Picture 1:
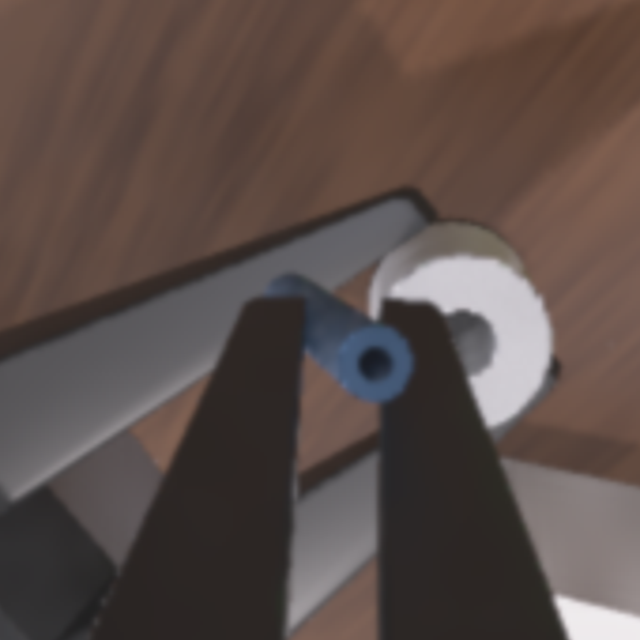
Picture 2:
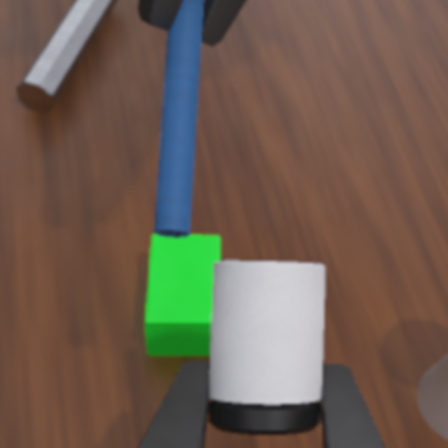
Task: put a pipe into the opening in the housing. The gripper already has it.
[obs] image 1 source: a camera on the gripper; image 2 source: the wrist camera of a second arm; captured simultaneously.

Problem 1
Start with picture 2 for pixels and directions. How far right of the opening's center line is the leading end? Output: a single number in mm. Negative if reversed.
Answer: -18.2
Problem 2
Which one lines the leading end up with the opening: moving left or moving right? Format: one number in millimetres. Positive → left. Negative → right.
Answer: -18.2
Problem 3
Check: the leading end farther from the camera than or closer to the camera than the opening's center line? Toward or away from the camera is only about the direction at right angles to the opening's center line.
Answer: closer
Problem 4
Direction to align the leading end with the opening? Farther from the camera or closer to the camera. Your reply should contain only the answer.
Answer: farther
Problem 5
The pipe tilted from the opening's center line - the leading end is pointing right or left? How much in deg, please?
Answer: left, 1°
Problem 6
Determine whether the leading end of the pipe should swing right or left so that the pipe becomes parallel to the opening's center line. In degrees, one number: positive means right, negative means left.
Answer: 1
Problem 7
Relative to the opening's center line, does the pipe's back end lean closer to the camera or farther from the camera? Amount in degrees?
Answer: farther, 10°
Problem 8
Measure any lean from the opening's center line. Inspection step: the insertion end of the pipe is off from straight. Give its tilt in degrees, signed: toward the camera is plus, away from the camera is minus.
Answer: 10°
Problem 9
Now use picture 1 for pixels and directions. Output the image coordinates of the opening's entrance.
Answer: [462, 344]
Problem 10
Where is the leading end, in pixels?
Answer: [290, 300]
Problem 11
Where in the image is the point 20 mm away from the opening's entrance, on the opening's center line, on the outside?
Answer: [472, 382]
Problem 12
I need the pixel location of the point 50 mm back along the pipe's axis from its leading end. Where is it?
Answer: [352, 346]
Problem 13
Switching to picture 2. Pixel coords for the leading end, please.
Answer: [171, 233]
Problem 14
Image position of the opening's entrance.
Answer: [269, 263]
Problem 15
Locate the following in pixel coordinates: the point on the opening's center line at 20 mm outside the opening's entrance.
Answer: [272, 161]
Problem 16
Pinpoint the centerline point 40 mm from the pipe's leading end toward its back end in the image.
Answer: [185, 28]
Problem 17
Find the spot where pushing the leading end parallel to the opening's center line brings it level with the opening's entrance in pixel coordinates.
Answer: [171, 258]
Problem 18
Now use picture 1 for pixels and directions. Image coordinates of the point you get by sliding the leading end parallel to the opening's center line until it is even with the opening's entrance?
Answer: [292, 293]
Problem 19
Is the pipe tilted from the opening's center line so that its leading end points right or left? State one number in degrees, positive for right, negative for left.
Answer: -8
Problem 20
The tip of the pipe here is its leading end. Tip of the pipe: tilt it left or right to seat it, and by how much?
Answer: Right by 8°
